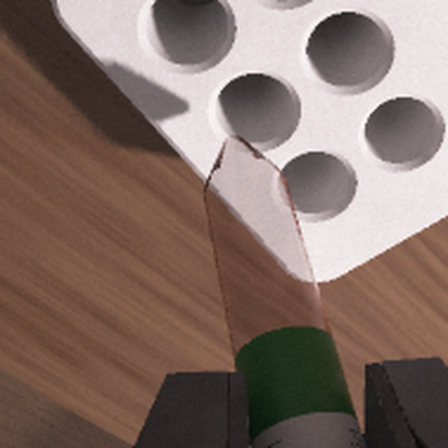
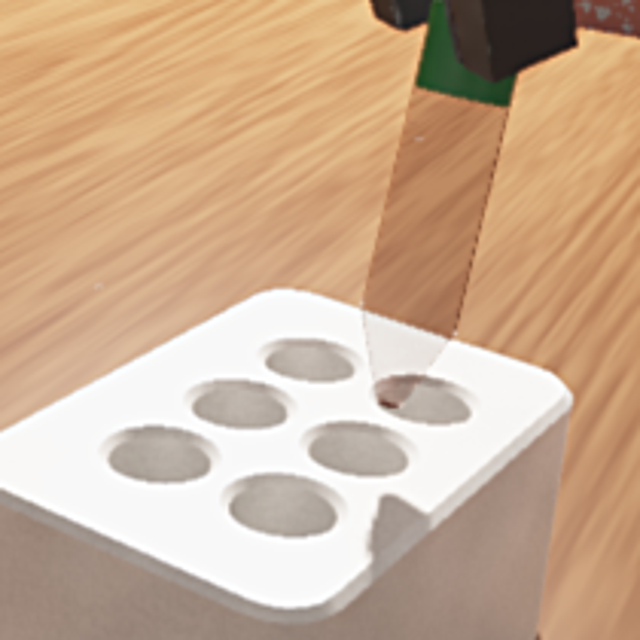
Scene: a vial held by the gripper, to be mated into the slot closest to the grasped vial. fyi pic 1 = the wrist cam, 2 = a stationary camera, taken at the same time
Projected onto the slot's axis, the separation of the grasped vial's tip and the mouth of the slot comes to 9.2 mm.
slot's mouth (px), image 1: (254, 112)
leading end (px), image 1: (233, 142)
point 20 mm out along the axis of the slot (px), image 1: (258, 162)
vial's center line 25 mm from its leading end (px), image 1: (257, 242)
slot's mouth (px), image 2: (359, 448)
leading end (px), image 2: (387, 404)
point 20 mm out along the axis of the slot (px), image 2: (372, 326)
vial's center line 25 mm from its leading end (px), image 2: (427, 240)
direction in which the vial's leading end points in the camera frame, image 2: [-0.22, 0.97, 0.09]
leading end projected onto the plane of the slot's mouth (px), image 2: (381, 460)
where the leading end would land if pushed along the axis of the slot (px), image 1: (232, 120)
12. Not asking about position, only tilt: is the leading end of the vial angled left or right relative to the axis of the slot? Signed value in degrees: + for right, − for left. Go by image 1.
-7
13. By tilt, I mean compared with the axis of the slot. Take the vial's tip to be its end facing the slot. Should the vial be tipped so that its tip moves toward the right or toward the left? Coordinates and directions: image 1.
Its tip should move toward the right.
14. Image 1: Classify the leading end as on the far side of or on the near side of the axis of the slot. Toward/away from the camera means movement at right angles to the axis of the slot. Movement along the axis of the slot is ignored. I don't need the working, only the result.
far side
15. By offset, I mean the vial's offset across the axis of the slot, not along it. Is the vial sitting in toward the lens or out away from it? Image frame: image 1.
out
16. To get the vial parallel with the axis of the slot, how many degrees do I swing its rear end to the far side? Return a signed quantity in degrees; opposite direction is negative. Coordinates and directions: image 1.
-12
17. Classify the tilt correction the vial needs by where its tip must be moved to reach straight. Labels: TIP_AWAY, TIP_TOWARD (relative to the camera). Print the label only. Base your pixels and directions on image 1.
TIP_AWAY
